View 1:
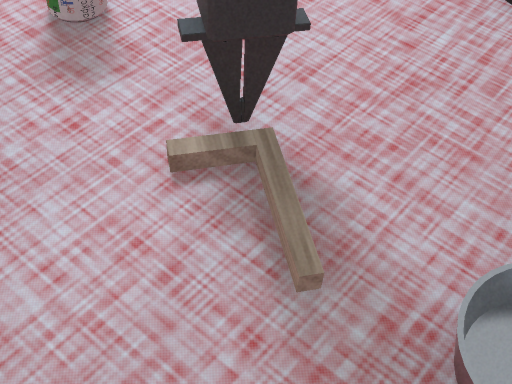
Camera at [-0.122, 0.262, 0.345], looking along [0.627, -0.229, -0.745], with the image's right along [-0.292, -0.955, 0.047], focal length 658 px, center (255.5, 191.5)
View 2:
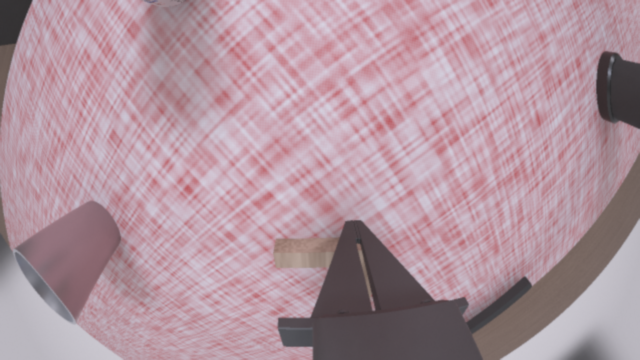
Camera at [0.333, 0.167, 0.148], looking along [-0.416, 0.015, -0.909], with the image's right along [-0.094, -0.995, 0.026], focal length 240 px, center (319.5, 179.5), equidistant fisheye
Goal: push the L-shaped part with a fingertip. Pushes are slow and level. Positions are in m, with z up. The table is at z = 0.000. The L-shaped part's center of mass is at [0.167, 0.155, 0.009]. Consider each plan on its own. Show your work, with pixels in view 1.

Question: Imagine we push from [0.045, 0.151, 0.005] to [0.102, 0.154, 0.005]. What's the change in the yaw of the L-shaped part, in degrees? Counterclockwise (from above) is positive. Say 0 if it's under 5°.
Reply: Center of mass: [259, 185]
Path: [326, 337] to [290, 261]
Looking along the push, its line passes 0.002 m left of the center of mass.
That leaves almost no lever to turn it.
Answer: 0

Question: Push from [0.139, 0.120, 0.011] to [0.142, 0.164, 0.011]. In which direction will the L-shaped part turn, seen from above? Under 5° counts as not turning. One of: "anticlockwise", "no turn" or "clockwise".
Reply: Center of mass: [259, 185]
Path: [321, 202] to [257, 211]
Looking along the push, its line passes 0.025 m left of the center of mass.
Pushing on the left turns it clockwise.
Answer: clockwise
